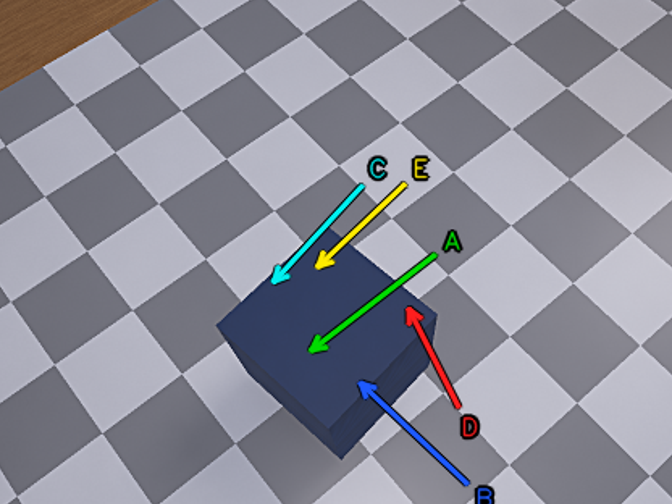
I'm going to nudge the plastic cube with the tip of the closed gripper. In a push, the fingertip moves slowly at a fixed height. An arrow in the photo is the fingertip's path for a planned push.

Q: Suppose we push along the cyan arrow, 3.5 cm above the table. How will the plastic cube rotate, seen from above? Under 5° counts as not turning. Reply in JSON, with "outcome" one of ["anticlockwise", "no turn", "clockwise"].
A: {"outcome": "anticlockwise"}
